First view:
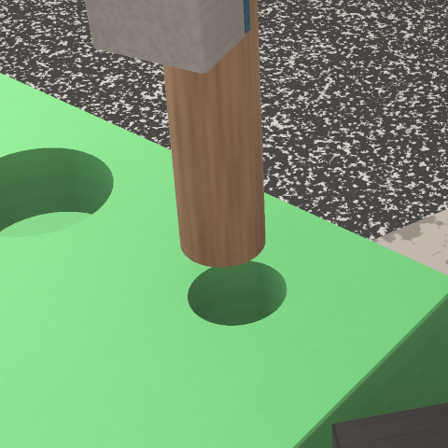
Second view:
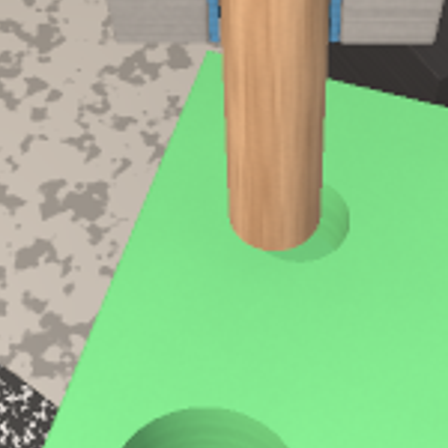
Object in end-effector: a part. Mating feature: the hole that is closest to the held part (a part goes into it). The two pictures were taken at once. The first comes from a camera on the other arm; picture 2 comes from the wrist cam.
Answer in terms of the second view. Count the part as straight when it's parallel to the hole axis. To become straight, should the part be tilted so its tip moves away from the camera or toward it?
It should be tilted so its tip moves away from the camera.
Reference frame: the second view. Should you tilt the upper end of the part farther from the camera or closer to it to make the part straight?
closer
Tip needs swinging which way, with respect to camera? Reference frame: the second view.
Away from the camera.
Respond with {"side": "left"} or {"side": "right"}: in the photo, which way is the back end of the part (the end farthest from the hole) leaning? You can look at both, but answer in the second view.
{"side": "left"}
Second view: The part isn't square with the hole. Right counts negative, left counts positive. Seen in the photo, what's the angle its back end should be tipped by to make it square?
-2°
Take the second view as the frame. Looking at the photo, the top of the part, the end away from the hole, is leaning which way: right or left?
left
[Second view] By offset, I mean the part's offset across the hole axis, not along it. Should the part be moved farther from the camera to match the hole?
Yes
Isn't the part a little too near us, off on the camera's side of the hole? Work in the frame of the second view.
Yes
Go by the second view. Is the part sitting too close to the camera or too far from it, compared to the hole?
Too close
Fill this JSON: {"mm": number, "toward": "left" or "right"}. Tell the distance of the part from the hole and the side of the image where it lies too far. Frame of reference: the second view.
{"mm": 2.9, "toward": "left"}
